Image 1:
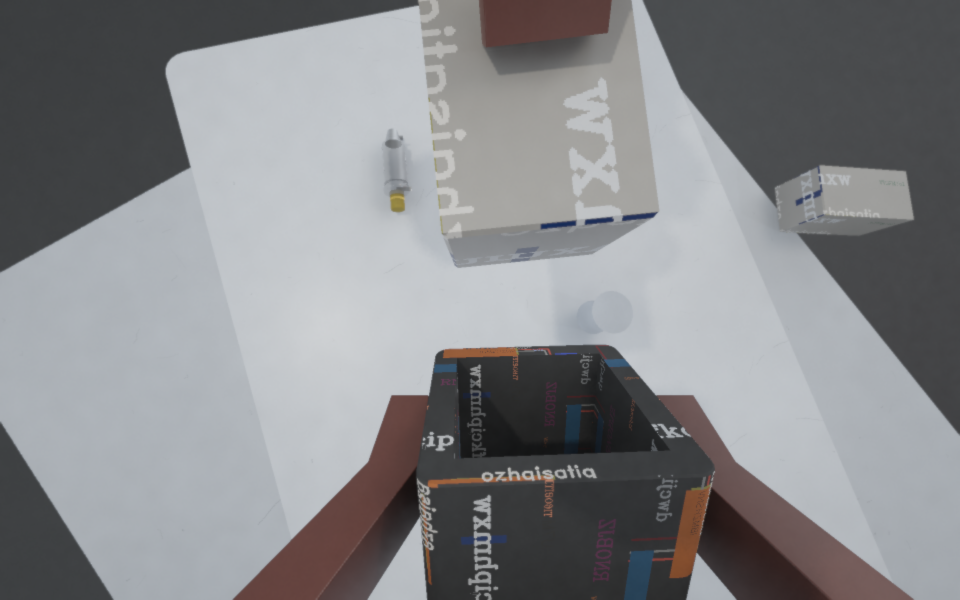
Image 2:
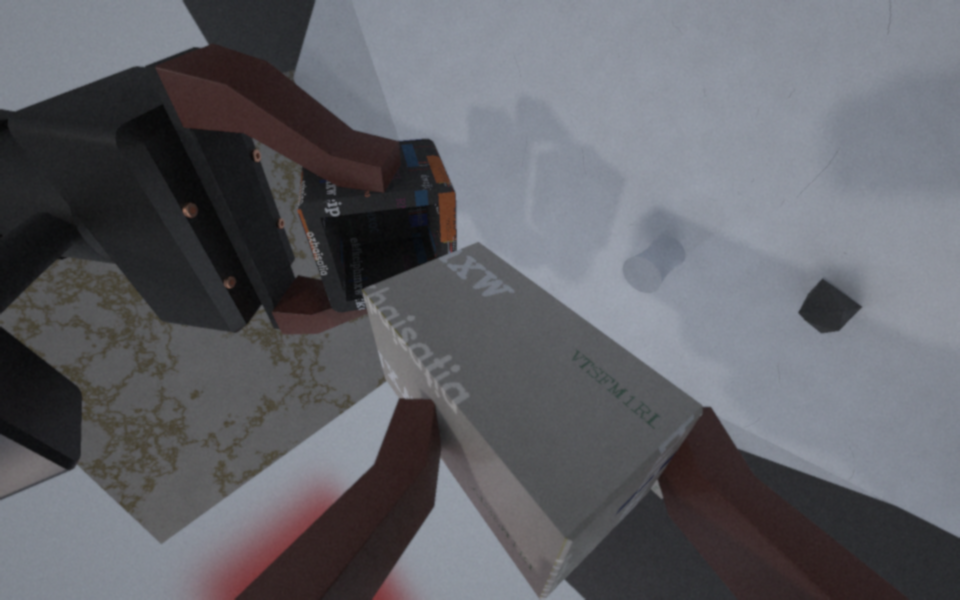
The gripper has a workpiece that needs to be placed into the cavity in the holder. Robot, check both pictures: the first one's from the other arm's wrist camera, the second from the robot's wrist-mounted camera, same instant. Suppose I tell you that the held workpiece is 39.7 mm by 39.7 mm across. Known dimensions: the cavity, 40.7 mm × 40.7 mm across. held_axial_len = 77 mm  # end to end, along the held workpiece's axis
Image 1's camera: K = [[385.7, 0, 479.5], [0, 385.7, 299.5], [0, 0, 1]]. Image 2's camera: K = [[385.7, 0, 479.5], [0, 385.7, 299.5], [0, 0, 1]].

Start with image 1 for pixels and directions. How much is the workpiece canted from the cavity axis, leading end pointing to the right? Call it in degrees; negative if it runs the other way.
8
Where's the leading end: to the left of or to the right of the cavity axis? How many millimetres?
3 mm left
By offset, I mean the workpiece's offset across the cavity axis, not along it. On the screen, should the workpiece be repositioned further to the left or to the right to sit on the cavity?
It should be repositioned further to the right.
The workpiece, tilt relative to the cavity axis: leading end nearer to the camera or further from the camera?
nearer
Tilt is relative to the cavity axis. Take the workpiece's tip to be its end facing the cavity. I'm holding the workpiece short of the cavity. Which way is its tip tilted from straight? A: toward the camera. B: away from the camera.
A
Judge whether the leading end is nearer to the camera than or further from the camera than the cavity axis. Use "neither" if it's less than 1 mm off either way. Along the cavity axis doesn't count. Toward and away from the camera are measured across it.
further
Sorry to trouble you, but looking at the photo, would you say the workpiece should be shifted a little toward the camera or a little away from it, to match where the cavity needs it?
toward
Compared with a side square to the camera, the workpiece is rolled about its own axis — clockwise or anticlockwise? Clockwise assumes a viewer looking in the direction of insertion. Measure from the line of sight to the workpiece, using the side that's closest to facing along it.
anticlockwise
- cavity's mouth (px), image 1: (541, 394)
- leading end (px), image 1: (535, 248)
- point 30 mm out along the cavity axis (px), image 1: (546, 270)
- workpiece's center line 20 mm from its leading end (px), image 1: (525, 164)
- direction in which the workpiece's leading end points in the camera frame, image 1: [0.10, 0.99, -0.06]
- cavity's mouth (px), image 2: (389, 256)
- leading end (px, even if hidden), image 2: (428, 311)
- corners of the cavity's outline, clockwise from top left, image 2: (319, 217), (439, 203), (443, 285), (346, 301)
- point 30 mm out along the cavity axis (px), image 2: (398, 311)
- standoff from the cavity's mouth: 33 mm
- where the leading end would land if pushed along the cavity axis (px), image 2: (414, 250)
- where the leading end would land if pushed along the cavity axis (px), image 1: (531, 374)
